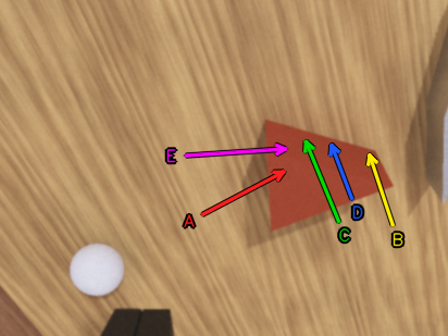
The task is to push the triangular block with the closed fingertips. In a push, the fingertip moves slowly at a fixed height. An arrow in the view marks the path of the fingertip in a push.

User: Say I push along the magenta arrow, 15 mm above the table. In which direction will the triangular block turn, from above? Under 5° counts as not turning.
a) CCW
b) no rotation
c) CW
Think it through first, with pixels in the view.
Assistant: The push goes from (186, 155) to (285, 148).
In the view, it goes mostly right.
The center of mass is at (306, 172). Projected to the push's height, it's at (305, 166).
The push's line passes above the center of mass.
Pushing right, above the center of mass, turns it clockwise.
Answer: c
